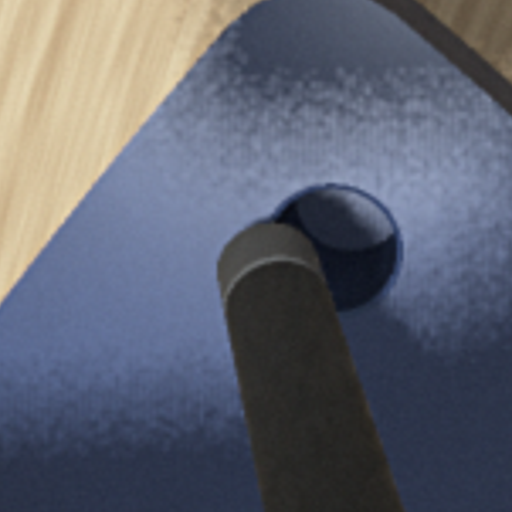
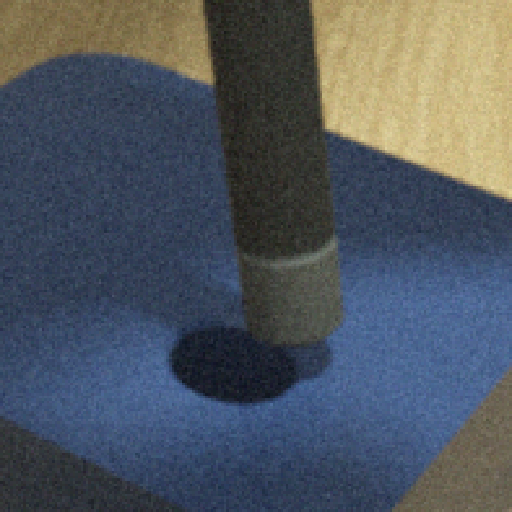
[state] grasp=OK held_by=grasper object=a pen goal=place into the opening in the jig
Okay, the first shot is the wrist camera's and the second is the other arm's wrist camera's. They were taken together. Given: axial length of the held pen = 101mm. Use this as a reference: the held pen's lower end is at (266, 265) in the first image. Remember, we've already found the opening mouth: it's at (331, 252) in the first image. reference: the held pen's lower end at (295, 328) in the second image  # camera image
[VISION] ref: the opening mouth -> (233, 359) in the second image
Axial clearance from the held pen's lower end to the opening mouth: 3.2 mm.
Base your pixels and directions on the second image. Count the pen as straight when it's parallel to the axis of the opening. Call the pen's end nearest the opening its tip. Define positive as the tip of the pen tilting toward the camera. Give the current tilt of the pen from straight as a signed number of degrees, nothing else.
6

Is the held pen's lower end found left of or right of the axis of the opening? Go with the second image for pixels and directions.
right

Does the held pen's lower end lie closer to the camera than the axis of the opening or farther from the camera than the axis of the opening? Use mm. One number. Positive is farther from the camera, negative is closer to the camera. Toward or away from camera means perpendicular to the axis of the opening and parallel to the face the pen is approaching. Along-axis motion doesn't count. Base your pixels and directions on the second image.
+2

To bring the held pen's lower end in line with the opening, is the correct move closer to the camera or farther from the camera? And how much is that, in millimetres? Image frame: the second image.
2 mm closer
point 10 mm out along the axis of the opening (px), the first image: (322, 277)
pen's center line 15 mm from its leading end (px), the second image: (278, 185)
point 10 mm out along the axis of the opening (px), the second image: (246, 274)
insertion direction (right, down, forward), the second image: [-0.07, 0.80, 0.60]
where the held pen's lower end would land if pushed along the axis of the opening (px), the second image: (290, 355)
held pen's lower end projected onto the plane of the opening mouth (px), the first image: (270, 257)
